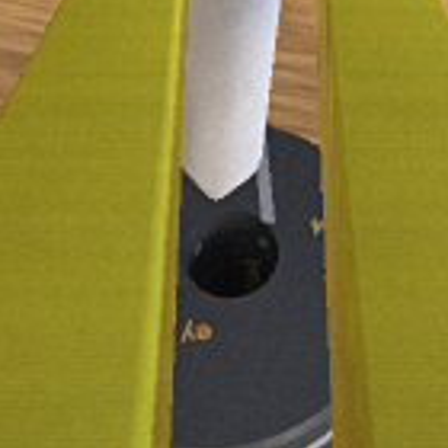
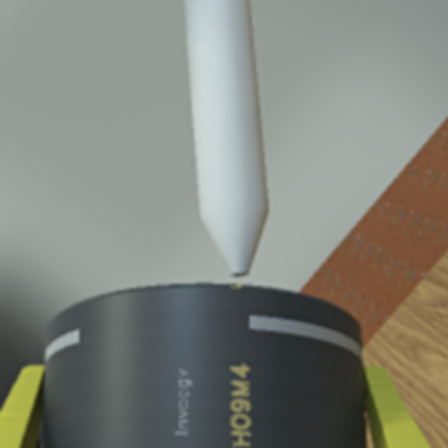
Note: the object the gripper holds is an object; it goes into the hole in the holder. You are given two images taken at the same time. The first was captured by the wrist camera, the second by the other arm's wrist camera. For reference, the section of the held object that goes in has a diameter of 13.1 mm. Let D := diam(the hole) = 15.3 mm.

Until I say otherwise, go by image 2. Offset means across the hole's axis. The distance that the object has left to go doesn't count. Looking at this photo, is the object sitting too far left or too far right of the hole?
It's sitting too far right.

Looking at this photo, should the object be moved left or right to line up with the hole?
It should be moved left.

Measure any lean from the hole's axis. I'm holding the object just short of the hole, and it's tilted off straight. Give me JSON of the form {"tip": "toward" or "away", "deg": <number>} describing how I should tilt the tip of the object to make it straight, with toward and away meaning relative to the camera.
{"tip": "toward", "deg": 6}

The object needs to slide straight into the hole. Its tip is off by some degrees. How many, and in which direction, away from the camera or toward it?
6 degrees, away from the camera.

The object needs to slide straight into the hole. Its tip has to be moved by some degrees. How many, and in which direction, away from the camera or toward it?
6 degrees, toward the camera.

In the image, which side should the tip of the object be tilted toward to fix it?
Left

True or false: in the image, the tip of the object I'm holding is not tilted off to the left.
True

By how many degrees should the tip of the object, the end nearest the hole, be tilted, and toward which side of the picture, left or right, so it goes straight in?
4° to the left

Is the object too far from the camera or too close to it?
Too far from the camera, by 1.7 mm.
